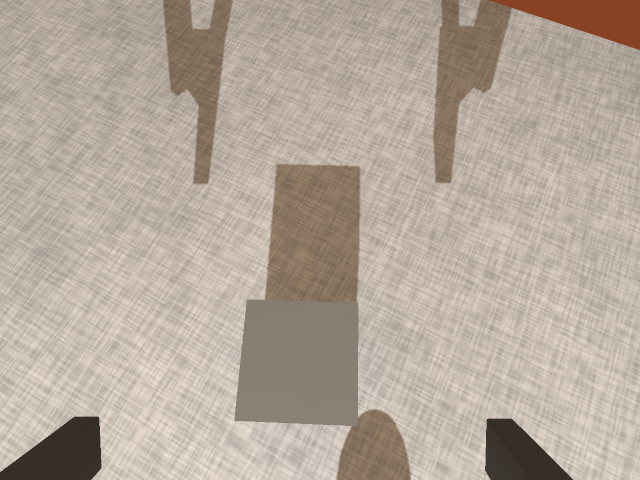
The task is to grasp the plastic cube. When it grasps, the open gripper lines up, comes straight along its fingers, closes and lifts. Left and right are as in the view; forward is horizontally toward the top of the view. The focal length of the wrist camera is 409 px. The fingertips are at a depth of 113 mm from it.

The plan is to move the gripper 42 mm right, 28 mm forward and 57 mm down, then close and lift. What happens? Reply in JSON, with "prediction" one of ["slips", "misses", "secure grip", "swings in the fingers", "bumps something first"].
{"prediction": "bumps something first"}

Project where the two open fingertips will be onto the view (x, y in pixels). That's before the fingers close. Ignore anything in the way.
(278, 356) and (527, 356)

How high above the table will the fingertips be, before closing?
9 mm
